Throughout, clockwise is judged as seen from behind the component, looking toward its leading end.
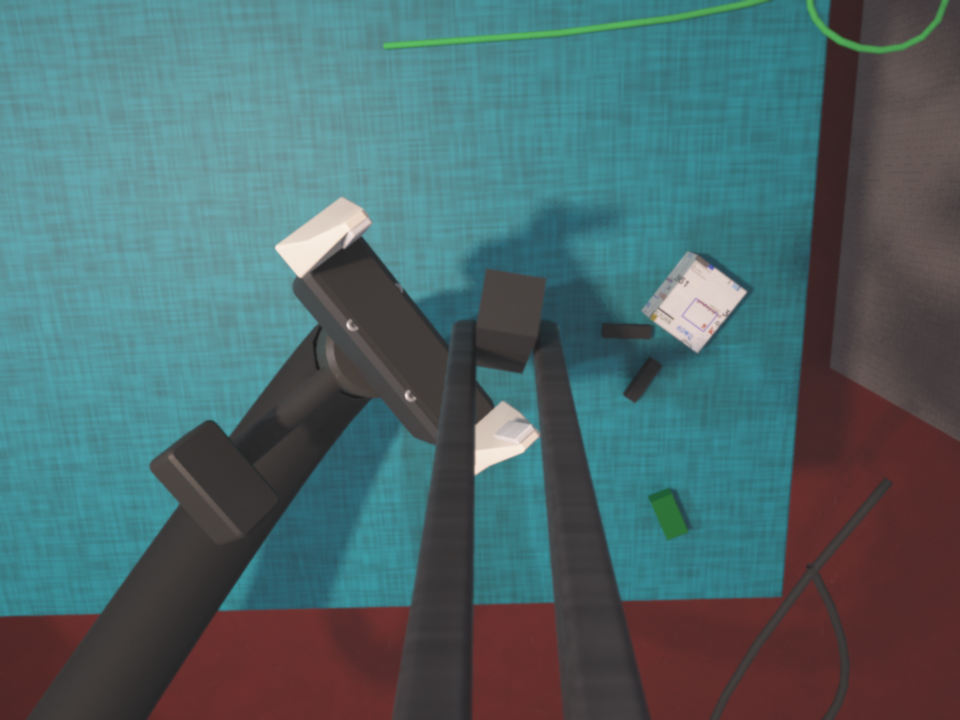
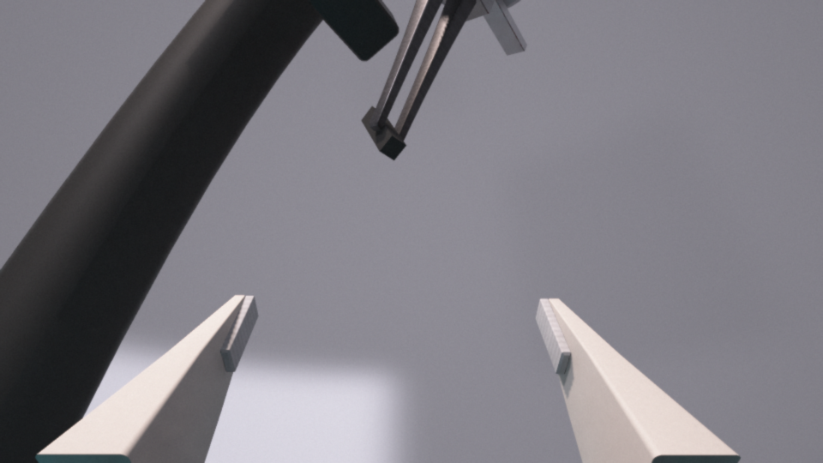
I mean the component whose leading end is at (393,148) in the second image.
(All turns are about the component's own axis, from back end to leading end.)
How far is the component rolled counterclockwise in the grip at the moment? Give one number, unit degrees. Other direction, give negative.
-9.5
